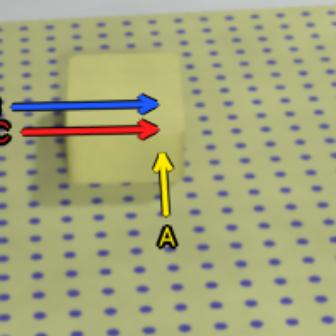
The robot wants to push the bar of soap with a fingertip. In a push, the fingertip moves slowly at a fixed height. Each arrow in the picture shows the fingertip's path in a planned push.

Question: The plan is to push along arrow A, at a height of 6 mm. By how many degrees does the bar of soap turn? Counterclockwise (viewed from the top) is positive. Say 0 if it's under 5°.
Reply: 10
